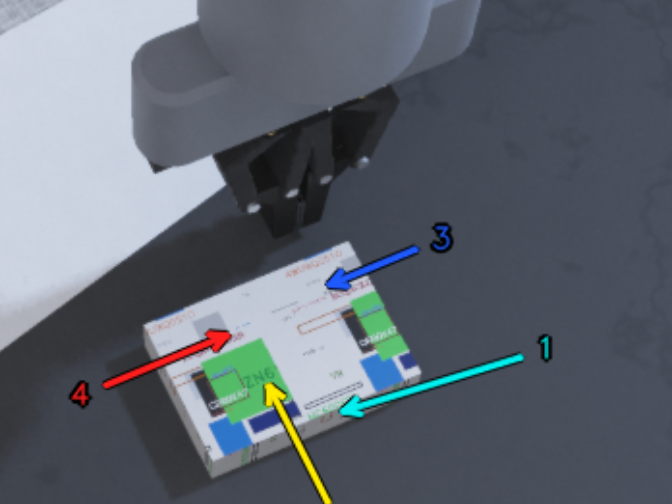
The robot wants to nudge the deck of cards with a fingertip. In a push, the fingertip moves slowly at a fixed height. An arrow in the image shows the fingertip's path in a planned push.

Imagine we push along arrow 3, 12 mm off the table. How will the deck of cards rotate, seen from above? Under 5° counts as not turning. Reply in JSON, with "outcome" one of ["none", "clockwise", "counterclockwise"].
{"outcome": "counterclockwise"}
